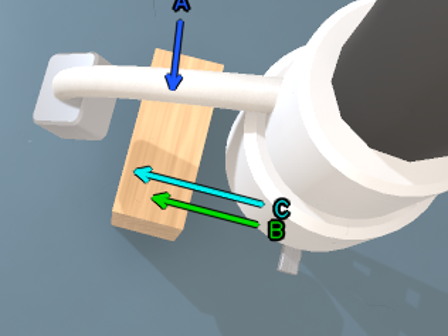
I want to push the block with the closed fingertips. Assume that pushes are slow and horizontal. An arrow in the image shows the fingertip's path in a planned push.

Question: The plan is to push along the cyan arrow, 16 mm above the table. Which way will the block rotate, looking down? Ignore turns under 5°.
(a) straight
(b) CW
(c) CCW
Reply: b
